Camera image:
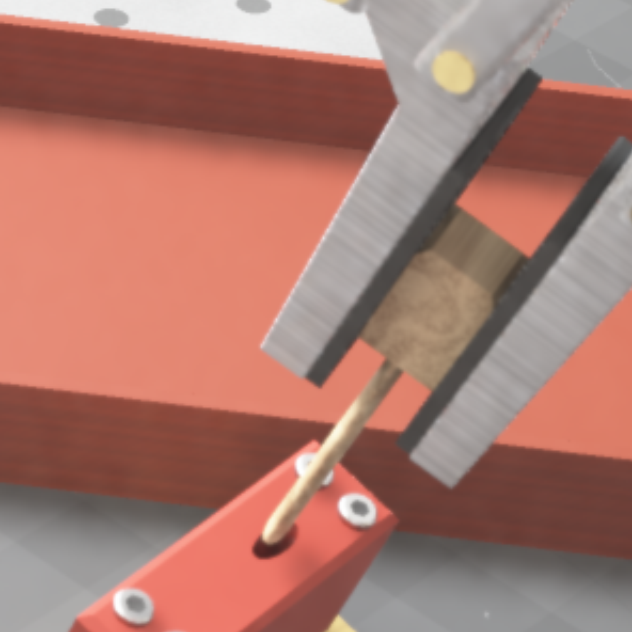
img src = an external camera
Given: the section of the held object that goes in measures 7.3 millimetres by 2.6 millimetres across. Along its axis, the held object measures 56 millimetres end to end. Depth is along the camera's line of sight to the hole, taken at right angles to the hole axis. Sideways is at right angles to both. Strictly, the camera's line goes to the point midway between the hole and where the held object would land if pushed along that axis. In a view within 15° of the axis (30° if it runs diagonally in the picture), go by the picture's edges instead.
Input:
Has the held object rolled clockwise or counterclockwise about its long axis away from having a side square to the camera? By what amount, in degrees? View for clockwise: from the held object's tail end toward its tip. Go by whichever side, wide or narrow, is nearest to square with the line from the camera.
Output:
Clockwise, 0.3 degrees

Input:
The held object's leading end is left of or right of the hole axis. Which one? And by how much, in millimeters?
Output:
Left, 0.6 mm

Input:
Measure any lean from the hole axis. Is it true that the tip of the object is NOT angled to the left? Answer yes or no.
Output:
no

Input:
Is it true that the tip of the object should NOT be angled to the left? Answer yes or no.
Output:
yes

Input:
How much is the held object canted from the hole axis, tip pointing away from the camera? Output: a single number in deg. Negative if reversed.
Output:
1.1

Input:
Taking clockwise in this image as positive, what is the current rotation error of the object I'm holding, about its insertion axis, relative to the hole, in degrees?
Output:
-12.4°

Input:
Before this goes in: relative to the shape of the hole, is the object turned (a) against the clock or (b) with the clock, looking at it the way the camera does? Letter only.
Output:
a
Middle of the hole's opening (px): (275, 540)
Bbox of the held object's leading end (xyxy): [262, 506, 294, 545]
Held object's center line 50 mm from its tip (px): (454, 282)
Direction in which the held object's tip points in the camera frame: [-0.39, 0.51, 0.77]
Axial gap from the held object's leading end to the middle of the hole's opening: 2.4 mm
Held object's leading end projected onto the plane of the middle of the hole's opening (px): (271, 537)
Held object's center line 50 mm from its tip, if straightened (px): (437, 264)
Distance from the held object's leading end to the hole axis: 0.7 mm
